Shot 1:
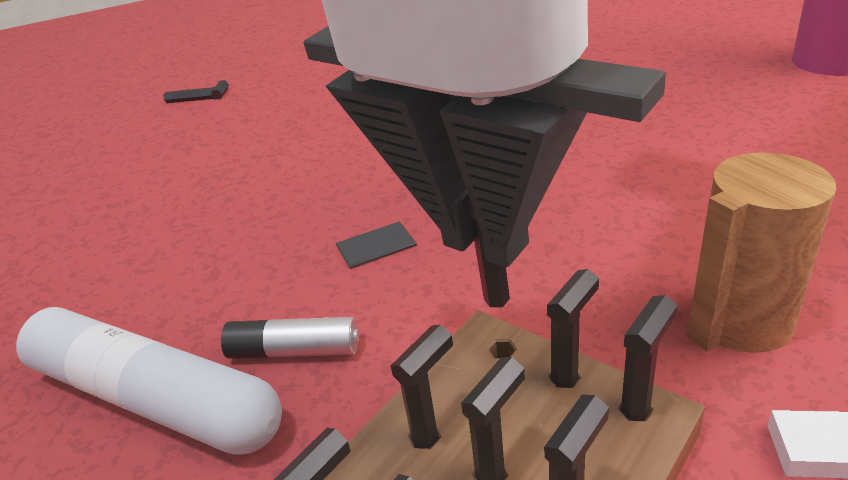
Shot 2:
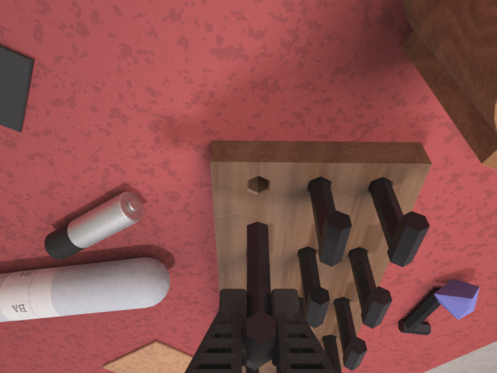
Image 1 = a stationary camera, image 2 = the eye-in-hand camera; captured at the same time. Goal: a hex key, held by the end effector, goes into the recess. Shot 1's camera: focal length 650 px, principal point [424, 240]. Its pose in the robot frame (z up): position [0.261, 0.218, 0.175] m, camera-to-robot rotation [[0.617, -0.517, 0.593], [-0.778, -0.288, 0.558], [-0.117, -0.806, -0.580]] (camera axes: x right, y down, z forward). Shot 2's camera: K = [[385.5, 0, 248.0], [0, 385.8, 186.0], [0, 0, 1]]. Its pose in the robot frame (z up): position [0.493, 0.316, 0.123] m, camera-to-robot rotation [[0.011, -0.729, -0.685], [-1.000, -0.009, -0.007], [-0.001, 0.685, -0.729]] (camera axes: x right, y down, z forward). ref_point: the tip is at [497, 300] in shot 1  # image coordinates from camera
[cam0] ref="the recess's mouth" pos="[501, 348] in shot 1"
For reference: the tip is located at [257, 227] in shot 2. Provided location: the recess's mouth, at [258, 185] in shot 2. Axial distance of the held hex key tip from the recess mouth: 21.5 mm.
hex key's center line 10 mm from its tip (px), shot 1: [493, 278]
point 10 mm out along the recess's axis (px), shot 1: [500, 327]
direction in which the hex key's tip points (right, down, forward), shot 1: [0.17, 0.75, 0.63]
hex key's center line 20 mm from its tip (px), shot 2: [258, 279]
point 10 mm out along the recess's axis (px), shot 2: [258, 204]
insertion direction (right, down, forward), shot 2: [0.00, -0.68, 0.73]
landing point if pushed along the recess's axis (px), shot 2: [256, 185]
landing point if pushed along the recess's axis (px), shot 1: [500, 347]
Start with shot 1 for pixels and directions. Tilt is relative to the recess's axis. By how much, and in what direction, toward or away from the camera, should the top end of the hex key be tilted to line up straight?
4° away from the camera
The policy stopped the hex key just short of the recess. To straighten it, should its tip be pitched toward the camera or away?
Its tip should be pitched toward the camera.
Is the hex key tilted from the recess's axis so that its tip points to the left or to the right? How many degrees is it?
3° right
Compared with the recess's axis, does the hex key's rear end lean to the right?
no
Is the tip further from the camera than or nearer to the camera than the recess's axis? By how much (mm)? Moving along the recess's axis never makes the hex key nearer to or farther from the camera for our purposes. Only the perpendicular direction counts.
1 mm further
